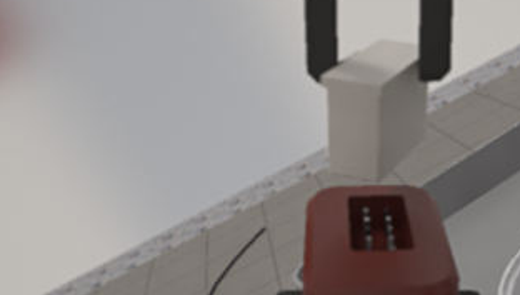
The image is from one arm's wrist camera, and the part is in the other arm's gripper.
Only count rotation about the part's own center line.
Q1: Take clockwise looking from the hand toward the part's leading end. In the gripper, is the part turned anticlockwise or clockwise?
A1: clockwise

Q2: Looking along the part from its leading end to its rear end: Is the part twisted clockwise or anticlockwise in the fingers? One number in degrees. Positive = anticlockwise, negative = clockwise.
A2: +27.5

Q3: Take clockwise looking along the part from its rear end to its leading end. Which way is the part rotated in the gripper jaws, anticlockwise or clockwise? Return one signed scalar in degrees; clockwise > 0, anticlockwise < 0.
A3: +27.5
